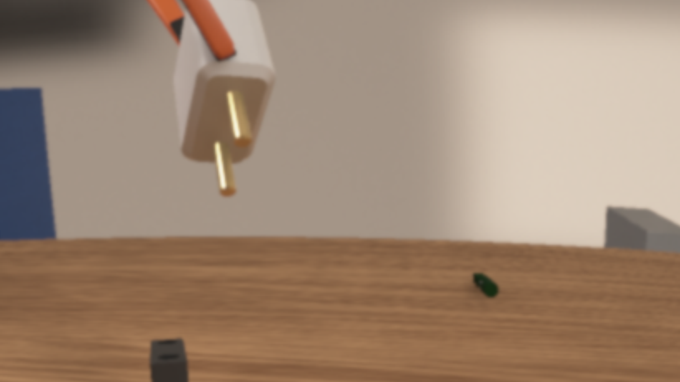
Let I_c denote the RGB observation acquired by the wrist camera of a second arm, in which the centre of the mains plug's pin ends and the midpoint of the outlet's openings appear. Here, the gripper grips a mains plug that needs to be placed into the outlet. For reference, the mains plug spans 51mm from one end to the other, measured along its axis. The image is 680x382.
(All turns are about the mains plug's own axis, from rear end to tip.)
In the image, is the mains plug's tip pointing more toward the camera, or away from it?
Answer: toward
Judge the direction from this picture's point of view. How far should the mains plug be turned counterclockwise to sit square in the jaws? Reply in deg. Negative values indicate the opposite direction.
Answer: 14
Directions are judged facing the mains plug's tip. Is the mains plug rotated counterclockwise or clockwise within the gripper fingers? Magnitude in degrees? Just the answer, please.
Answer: clockwise, 14°
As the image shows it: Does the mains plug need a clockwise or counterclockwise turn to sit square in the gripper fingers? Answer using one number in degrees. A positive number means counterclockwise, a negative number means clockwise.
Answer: 14
